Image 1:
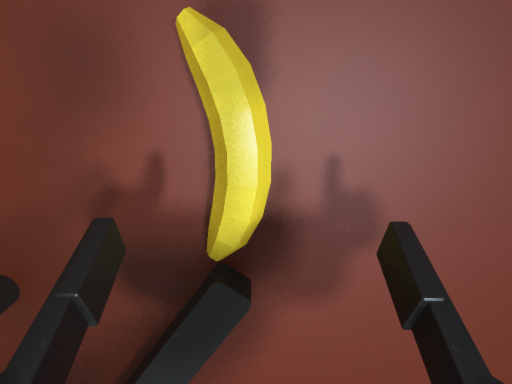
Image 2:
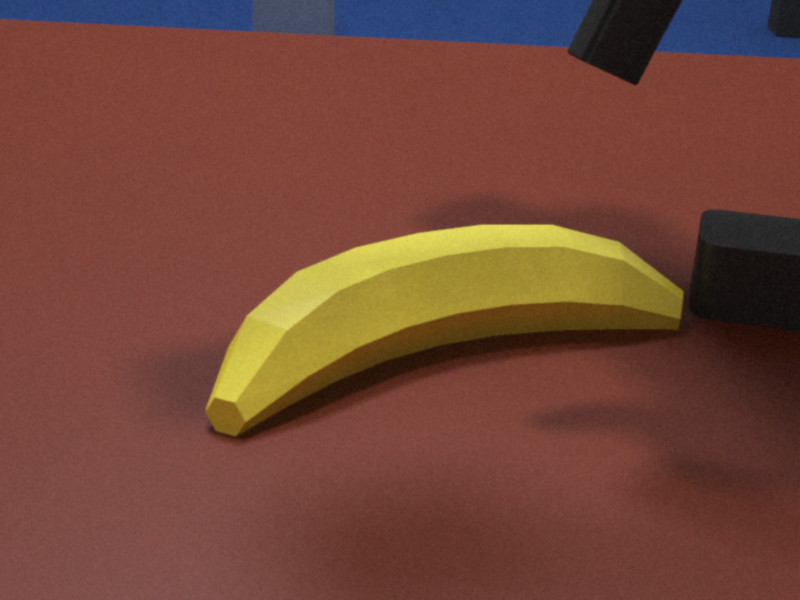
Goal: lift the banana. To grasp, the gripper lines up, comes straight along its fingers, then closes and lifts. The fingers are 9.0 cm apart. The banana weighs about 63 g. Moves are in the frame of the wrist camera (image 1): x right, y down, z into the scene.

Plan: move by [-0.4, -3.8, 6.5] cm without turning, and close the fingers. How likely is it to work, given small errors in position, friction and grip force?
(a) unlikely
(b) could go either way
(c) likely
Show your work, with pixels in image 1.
Open fingertips: [162, 148] and [327, 150]
Their height above the table: 1.2 cm
Way in: clear.
The fingers overlap it by 2.0 cm from their tips.
Width at the pads: 3.0 cm
Once gripped, the pads press on it about 10° from head-on.
Weight: about 63 g
Center of mass: [232, 147]
The pads can hold that.
Answer: c

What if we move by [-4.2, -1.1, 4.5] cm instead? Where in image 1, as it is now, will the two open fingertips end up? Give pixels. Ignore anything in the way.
[72, 199] and [258, 201]

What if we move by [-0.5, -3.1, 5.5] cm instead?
[155, 159] and [330, 162]

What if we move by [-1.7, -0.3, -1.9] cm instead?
[31, 233] and [347, 238]
